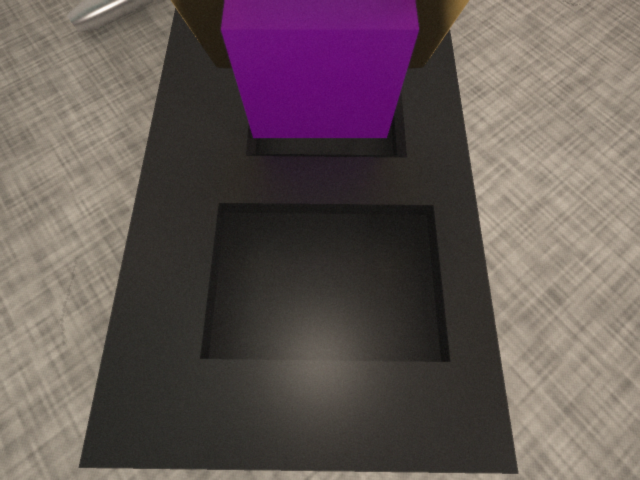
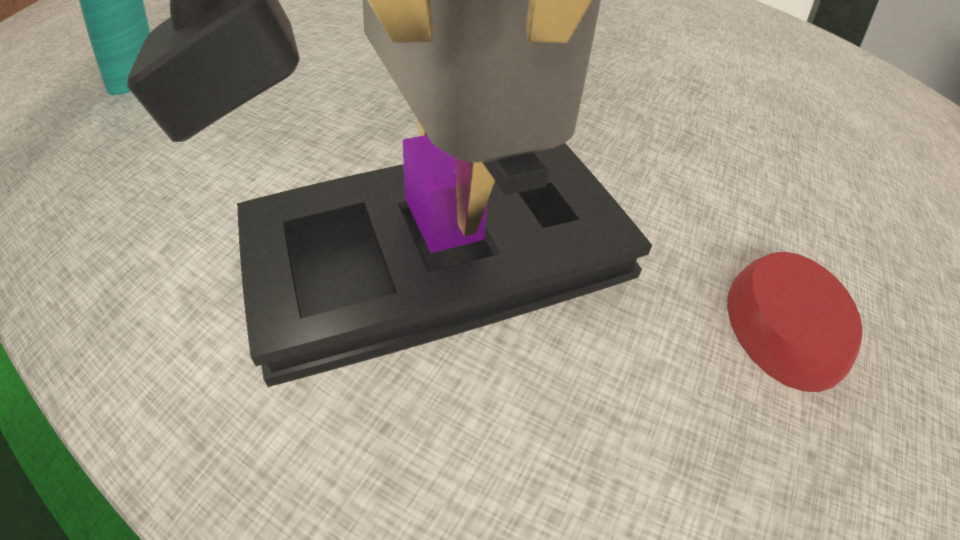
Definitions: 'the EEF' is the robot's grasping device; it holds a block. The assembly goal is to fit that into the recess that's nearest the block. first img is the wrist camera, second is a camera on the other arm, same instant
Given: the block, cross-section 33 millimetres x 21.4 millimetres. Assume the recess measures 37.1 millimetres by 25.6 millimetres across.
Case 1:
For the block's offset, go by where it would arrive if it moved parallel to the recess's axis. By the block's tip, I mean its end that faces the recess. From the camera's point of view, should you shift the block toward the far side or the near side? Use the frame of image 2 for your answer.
The near side
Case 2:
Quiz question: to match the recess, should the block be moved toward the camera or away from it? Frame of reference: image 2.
Toward it
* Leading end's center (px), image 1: (319, 102)
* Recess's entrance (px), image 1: (326, 109)
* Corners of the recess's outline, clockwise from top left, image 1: (260, 71), (392, 72), (398, 150), (254, 149)
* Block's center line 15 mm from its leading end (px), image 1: (319, 53)
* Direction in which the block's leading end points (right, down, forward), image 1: [0.00, 0.33, 0.94]
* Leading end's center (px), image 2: (442, 218)
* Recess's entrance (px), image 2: (446, 227)
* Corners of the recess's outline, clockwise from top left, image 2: (403, 205), (460, 192), (494, 251), (431, 267)
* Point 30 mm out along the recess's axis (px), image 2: (448, 167)
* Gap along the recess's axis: 4 mm
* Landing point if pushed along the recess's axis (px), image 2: (442, 224)
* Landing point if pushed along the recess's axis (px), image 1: (319, 112)
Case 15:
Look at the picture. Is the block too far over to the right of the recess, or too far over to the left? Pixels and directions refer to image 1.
left
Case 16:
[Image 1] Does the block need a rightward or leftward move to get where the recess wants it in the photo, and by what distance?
Rightward, 2 mm
